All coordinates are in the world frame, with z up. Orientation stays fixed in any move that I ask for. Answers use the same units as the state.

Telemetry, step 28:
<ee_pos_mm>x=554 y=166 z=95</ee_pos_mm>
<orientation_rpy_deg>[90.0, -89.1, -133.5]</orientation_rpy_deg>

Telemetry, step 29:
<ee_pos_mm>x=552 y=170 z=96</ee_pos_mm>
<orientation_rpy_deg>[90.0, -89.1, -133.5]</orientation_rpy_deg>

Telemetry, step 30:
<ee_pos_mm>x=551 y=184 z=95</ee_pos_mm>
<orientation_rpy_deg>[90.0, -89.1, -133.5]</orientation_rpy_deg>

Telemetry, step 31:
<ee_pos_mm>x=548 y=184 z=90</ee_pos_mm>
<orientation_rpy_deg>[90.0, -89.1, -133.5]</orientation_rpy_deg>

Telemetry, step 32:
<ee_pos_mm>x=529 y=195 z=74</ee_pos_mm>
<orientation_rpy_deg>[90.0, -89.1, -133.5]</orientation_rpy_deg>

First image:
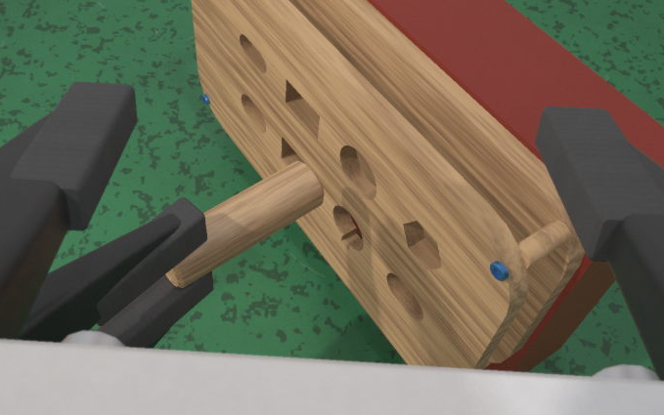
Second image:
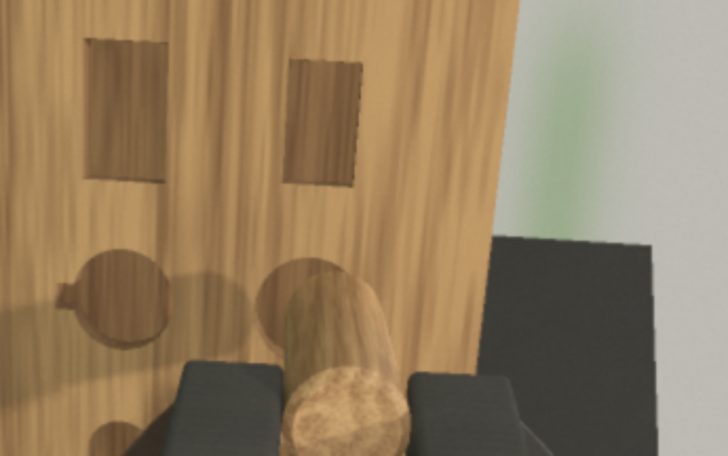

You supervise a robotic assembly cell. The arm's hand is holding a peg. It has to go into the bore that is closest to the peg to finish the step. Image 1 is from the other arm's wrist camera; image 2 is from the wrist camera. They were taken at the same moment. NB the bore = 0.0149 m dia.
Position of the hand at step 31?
x=548 y=184 z=90
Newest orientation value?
[90.0, -89.1, -133.5]
